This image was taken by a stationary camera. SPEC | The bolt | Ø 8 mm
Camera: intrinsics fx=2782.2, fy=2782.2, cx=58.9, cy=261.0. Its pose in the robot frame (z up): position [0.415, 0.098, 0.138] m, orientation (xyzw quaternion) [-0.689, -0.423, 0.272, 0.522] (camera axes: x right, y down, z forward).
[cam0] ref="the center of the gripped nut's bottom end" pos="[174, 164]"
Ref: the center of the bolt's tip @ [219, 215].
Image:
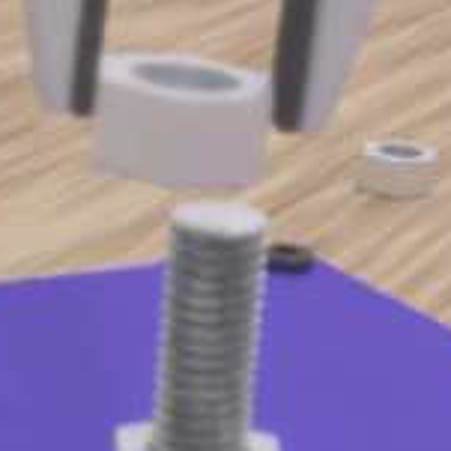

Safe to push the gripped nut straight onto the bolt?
No. Swing the gripped nut's rear end 3° to the left, pivoting on its bottom. Move the gripped nut 3.8 mm to the right and 5.9 mm away from the viewer. Then guide it straight on.
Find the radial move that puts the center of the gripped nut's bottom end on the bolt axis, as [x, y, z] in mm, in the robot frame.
[-2.8, 6.4, 0.0]
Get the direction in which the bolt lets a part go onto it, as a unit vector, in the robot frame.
[0.00, 0.00, -1.00]
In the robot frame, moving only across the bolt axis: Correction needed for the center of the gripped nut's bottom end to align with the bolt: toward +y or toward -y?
+y
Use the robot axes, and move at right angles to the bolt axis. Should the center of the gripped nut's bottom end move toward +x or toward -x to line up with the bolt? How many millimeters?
-x, 2.8 mm
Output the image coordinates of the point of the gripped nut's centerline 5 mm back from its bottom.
[182, 100]
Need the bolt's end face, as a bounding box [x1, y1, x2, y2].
[170, 200, 268, 230]
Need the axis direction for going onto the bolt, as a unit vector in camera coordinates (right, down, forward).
[-0.07, 0.95, 0.31]
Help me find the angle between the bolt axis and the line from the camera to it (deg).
73°
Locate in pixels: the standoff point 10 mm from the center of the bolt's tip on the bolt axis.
[230, 90]
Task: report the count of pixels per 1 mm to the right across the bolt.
12.9
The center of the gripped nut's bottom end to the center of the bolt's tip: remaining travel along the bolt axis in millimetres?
5.4 mm
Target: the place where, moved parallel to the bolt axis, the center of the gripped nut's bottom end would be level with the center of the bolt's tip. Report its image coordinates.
[168, 233]
